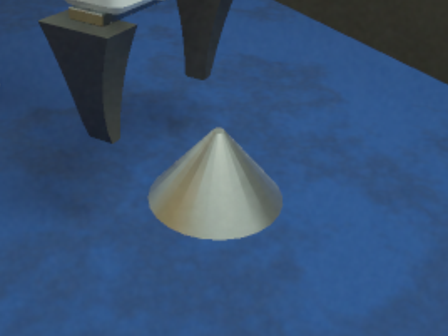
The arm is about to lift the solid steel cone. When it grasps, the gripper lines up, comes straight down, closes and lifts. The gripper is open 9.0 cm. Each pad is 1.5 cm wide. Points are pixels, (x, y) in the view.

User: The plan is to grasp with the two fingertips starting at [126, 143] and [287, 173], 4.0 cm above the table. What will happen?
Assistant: The fingers miss it, and close on air.
